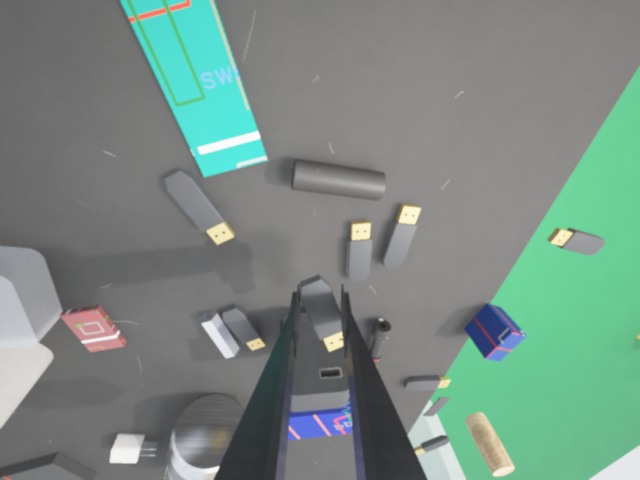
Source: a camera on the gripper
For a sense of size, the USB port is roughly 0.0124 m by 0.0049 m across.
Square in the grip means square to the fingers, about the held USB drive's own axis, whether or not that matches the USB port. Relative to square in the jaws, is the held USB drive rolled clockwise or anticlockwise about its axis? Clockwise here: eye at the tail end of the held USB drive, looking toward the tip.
Anticlockwise

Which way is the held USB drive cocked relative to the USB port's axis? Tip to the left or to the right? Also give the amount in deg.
22° right

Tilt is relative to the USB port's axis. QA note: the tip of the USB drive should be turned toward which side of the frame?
Left

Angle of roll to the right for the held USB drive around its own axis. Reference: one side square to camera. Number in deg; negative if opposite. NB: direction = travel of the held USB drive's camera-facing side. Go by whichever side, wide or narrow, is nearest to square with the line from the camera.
-5
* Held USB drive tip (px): [337, 344]
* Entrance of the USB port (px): [330, 373]
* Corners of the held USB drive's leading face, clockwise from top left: [327, 345], [346, 337], [348, 343], [329, 351]
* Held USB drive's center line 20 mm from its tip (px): [327, 320]
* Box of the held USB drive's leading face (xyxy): [327, 337, 348, 351]
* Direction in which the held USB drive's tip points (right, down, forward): [0.31, 0.83, 0.47]
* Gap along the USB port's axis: 0.0260 m
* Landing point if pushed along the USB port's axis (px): [333, 372]
